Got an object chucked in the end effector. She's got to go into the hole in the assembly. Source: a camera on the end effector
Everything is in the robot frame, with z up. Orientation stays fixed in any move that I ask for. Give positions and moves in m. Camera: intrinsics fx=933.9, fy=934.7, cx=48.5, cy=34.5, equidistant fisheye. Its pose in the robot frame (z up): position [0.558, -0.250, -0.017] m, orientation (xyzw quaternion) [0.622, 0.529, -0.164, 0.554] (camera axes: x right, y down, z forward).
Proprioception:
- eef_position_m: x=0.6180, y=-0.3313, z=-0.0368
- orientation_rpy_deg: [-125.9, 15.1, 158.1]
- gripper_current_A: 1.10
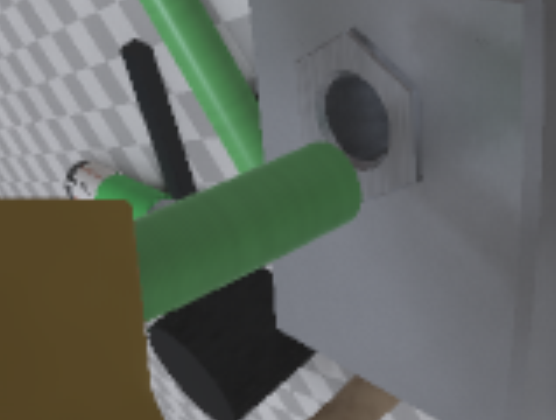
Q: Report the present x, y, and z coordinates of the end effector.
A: x=0.6180, y=-0.3313, z=-0.0368

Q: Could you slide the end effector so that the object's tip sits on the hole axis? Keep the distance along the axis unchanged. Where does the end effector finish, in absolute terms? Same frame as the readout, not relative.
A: x=0.6156, y=-0.3388, z=-0.0376
